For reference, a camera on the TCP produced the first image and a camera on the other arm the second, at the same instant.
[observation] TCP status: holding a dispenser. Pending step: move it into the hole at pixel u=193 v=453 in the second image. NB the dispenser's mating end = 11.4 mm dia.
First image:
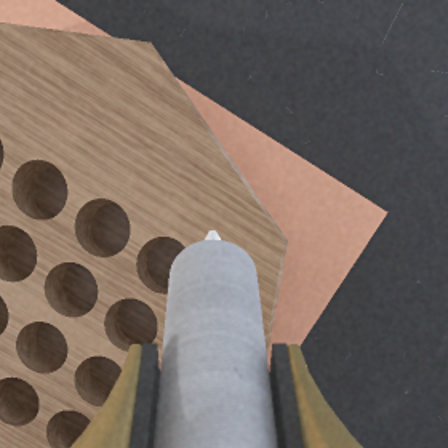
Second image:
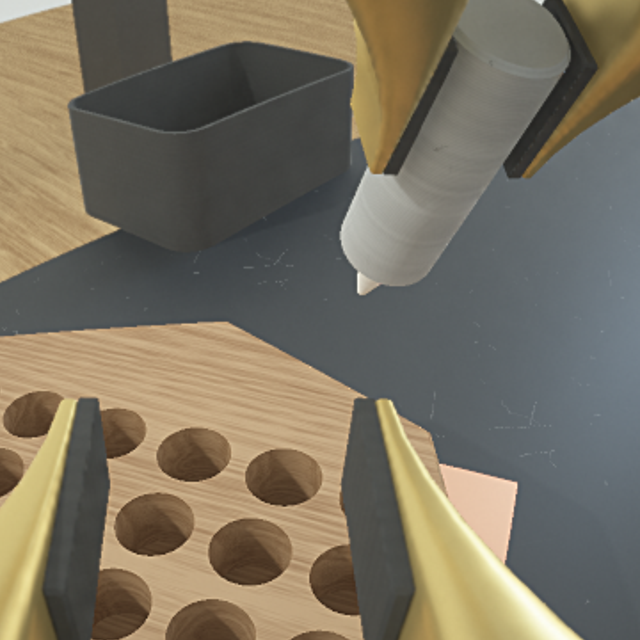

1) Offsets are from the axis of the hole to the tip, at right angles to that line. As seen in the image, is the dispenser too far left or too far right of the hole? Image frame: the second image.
Too far right
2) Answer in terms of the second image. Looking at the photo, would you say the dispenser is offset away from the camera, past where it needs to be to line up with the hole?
Yes
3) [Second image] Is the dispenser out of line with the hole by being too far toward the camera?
No
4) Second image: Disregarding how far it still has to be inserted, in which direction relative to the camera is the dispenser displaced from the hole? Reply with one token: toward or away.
away
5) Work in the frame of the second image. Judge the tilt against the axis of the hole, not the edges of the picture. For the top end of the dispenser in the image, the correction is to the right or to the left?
left
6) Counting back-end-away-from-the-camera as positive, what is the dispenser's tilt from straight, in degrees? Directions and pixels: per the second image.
-28.0 degrees
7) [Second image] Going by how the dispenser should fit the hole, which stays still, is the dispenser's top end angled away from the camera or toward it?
The top end is angled 28.0 degrees toward the camera.
